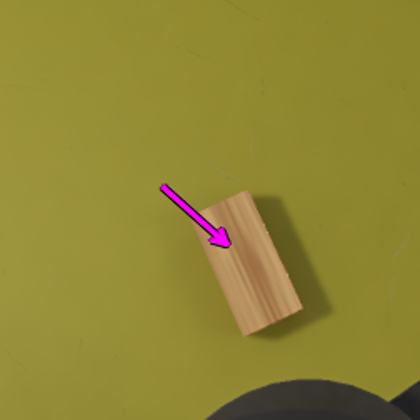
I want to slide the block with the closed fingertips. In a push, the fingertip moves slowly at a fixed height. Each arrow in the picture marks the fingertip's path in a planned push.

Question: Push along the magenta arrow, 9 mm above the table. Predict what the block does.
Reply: It slides along with almost no turn.
